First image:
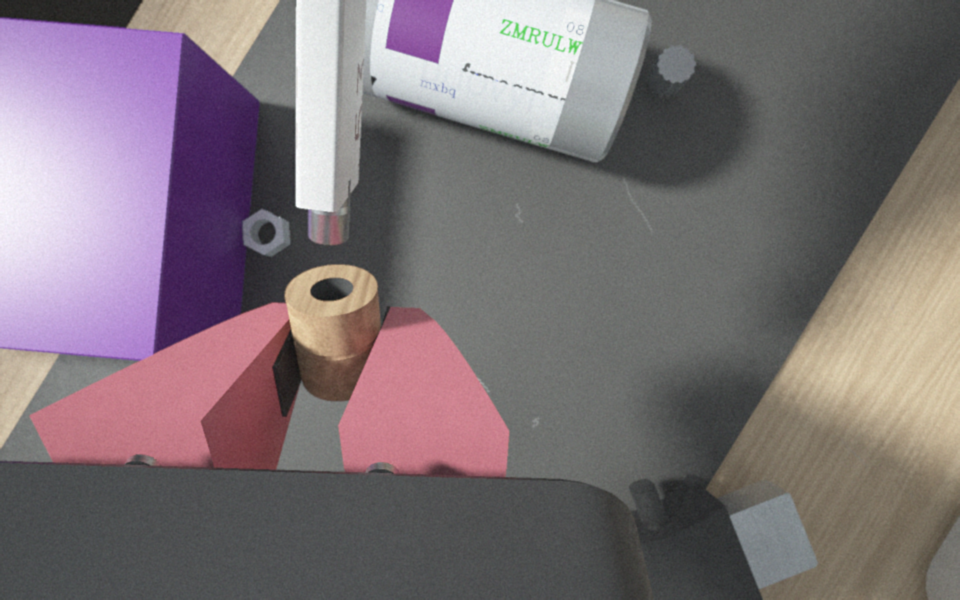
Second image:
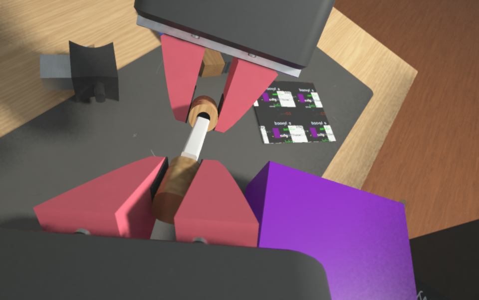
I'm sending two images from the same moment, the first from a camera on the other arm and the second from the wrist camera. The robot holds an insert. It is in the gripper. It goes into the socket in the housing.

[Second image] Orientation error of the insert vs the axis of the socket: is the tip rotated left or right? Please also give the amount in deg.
right, 8°

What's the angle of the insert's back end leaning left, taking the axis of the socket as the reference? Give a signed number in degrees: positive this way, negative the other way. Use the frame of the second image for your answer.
+8

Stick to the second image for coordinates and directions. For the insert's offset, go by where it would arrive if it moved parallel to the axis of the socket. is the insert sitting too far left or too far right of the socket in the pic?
too far left

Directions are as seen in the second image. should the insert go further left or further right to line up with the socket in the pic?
further right

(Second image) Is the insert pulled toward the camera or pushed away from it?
pushed

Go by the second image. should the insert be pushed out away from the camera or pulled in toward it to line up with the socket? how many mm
pulled in toward the camera, 1.6 mm

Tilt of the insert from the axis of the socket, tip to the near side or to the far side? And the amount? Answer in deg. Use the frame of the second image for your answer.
near side, 9°

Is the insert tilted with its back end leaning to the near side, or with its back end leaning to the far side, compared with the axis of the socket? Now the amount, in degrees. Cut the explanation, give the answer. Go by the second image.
far side, 9°
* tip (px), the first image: [328, 237]
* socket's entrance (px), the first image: [331, 289]
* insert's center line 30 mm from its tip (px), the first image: [332, 75]
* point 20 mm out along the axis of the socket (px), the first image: [319, 199]
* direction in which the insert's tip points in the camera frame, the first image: [-0.13, 0.89, 0.43]
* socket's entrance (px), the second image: [203, 118]
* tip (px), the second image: [201, 126]
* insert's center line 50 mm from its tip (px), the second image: [183, 176]
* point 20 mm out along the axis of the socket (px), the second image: [202, 129]
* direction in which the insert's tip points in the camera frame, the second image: [0.06, -0.52, 0.85]
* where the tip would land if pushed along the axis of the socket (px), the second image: [202, 120]
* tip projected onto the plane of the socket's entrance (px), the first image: [334, 284]

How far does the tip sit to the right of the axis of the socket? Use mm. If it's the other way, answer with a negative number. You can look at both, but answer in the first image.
+0.7
